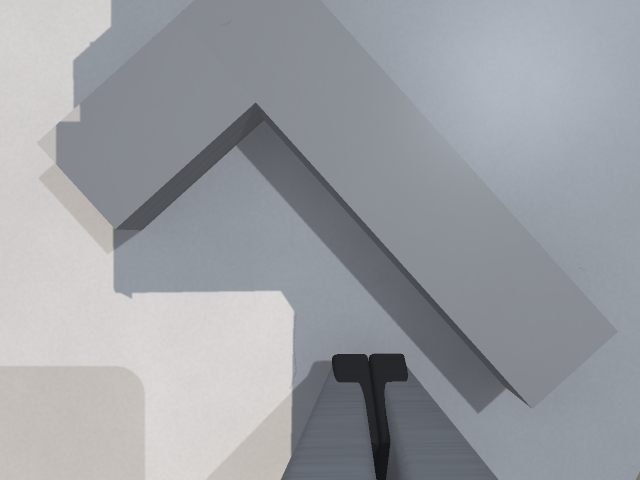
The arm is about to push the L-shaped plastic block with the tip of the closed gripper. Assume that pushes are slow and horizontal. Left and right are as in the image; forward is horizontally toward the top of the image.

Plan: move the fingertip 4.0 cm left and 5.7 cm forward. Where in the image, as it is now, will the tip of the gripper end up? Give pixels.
[177, 102]

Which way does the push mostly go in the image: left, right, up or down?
up

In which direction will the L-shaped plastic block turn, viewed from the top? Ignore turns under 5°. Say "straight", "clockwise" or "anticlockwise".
clockwise

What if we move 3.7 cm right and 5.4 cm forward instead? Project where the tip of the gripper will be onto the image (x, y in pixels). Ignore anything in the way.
[542, 118]
